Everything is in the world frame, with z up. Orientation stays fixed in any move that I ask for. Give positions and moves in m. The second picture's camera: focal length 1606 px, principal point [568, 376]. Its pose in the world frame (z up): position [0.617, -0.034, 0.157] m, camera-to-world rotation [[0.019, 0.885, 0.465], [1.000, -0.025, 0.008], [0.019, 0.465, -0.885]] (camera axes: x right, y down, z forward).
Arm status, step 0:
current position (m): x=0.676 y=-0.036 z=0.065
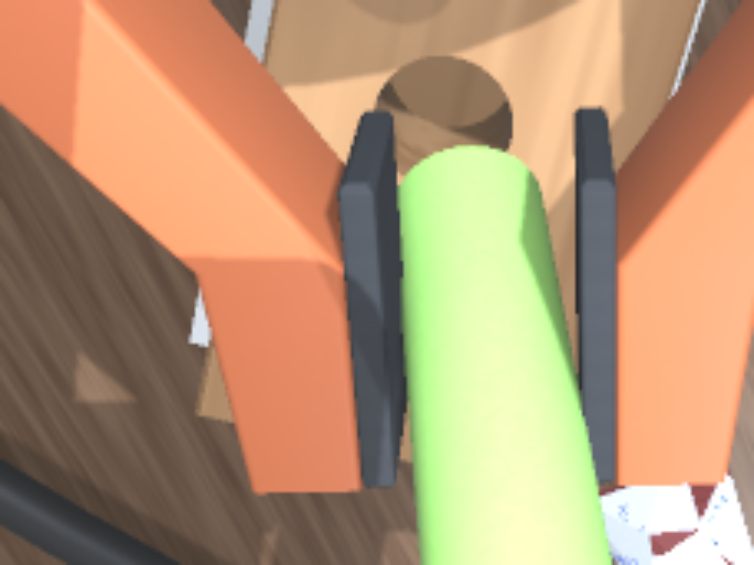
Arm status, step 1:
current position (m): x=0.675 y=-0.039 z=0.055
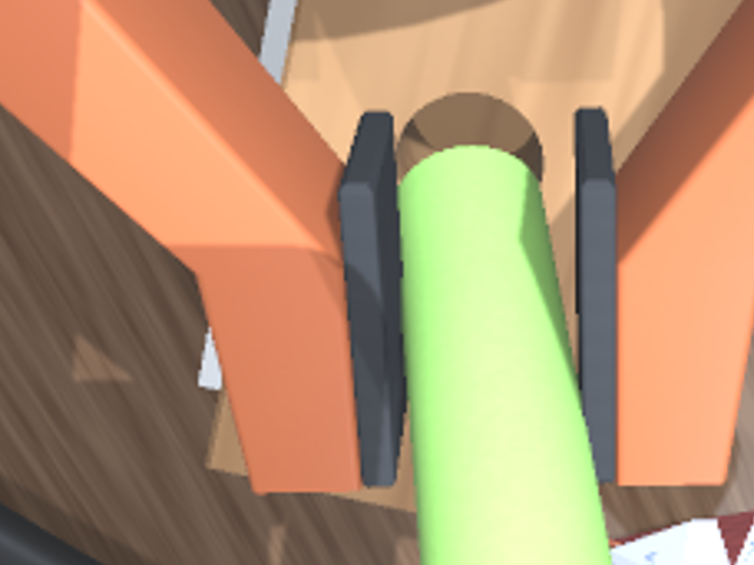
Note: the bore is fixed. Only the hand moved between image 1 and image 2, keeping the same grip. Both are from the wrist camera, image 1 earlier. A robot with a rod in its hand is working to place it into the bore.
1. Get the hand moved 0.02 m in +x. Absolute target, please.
x=0.695 y=-0.039 z=0.055

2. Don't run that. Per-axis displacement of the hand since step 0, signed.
x=-0.001 y=-0.003 z=-0.010

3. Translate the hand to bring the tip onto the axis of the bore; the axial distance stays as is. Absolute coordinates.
x=0.674 y=-0.039 z=0.055
